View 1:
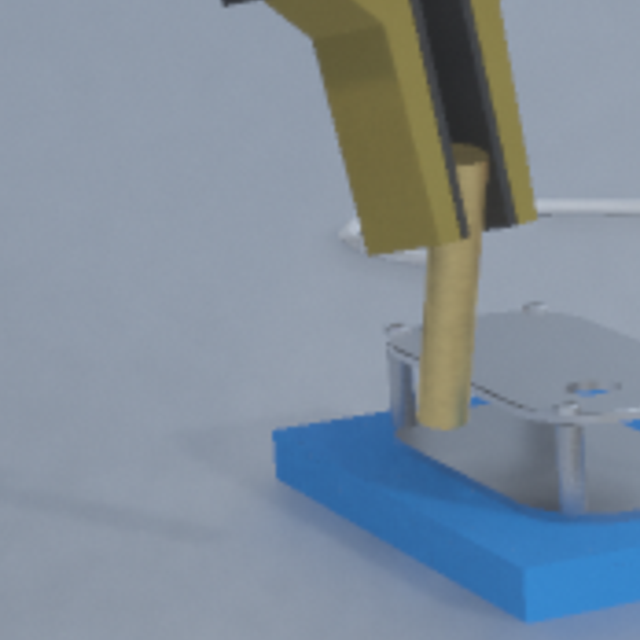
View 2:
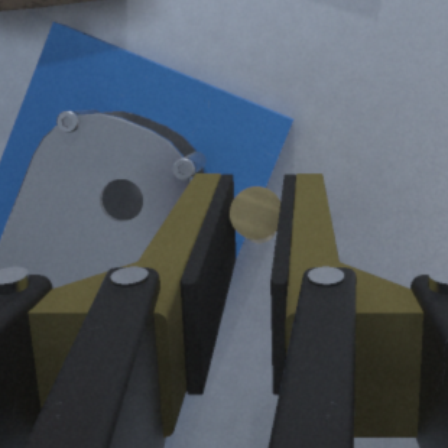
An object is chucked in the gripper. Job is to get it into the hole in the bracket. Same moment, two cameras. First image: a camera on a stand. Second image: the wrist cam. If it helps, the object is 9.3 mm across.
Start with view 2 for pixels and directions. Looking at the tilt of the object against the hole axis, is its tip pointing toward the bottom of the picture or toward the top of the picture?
Down
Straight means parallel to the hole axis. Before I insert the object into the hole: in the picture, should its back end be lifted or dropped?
Dropped
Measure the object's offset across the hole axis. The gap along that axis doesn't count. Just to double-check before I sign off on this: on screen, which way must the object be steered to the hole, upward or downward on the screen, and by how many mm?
Upward, 6 mm
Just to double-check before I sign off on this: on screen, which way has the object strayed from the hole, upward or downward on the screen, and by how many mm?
Downward, 6 mm
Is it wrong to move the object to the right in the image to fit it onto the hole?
Yes
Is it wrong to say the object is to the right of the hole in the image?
No
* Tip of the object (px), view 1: (442, 417)
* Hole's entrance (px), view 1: (592, 387)
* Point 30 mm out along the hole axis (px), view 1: (583, 226)
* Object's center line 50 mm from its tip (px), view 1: (461, 155)
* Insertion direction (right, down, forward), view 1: [0.03, 0.94, 0.33]
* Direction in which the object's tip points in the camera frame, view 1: [-0.12, 0.86, 0.50]
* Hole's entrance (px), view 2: (121, 200)
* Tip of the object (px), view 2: (259, 224)
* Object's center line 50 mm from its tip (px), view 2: (256, 212)
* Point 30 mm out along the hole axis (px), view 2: (81, 224)
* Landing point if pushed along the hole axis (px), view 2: (259, 223)
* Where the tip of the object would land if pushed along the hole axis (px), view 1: (442, 424)
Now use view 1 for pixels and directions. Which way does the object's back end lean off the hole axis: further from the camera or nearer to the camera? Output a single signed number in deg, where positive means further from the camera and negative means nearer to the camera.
-11.9
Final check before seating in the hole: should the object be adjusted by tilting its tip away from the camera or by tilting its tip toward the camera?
It should be adjusted by tilting its tip 11.9° toward the camera.
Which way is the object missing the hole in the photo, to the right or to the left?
It's missing it to the left.
